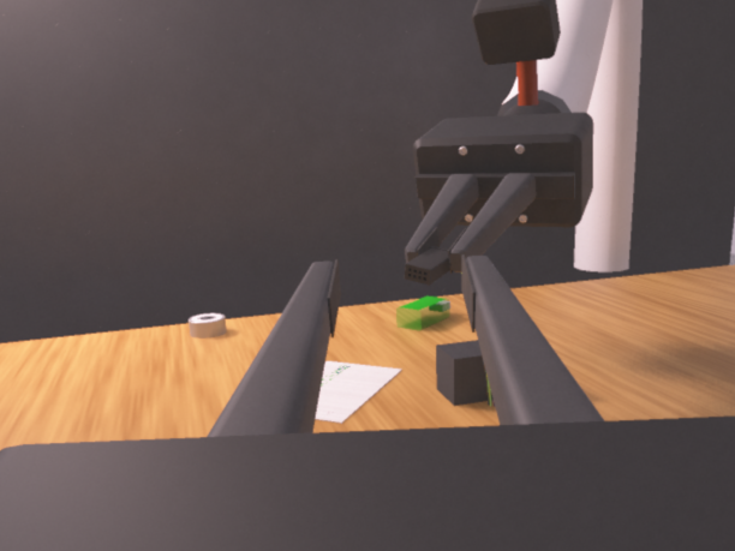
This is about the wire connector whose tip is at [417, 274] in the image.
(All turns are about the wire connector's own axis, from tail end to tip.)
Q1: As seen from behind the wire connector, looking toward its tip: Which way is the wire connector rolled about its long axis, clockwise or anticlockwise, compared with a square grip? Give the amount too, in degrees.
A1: Anticlockwise, 10°
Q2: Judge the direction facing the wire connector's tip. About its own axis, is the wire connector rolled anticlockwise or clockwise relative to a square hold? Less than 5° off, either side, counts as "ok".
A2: Clockwise
